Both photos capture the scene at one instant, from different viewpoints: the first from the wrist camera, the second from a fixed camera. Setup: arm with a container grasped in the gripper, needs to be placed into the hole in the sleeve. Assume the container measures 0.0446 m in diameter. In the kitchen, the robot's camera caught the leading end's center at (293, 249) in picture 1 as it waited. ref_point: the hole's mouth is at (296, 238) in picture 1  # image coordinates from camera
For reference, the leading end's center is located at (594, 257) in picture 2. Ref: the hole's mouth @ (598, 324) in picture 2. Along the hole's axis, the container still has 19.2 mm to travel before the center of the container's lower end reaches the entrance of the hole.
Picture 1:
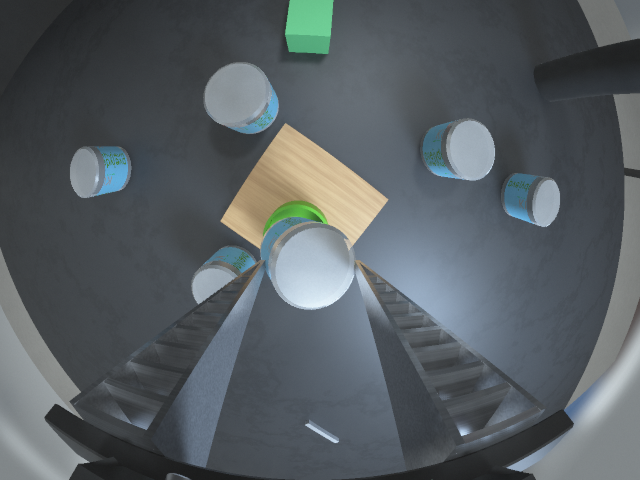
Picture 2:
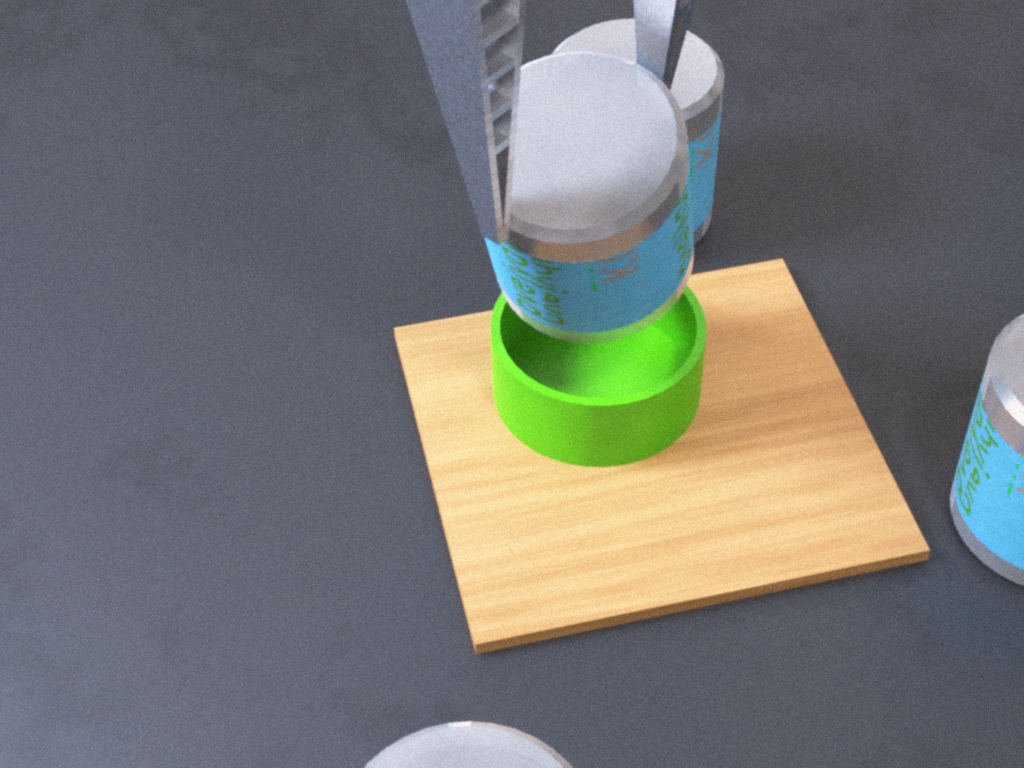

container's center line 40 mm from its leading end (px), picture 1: (311, 264)
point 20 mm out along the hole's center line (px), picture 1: (294, 246)
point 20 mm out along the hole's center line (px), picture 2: (599, 262)
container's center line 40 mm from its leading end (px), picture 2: (577, 163)
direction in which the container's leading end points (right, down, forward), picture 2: [0.13, 0.40, 0.91]
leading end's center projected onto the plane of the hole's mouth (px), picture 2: (593, 317)
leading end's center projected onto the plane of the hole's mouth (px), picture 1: (295, 241)
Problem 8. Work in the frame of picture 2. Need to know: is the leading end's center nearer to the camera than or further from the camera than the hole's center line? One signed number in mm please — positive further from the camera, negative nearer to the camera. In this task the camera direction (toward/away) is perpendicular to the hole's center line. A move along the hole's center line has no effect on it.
2
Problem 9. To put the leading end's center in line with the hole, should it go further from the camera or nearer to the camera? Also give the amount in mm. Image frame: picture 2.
nearer, 2 mm
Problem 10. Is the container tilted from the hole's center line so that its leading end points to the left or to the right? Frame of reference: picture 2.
right
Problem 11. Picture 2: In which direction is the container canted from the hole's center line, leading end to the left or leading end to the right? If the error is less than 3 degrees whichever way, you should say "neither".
right
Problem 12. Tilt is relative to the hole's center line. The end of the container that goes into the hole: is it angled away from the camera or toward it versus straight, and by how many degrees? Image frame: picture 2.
Away from the camera, 18.6°
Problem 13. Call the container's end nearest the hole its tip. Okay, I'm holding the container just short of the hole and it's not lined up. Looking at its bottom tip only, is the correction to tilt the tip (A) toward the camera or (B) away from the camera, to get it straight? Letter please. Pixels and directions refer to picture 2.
A
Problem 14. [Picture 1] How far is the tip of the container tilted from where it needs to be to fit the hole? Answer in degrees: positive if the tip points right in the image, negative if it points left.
-15.8°
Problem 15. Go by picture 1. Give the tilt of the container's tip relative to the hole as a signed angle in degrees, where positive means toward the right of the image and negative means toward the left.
-15.8°
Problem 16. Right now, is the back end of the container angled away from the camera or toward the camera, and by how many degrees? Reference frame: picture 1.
Toward the camera, 11.3 degrees
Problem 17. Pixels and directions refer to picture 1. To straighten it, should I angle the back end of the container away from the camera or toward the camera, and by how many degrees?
Away from the camera, 11.3 degrees
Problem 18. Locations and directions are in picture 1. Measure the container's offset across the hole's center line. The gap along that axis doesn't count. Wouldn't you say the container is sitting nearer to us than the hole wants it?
No
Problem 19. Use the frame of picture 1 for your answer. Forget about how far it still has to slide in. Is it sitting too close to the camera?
No
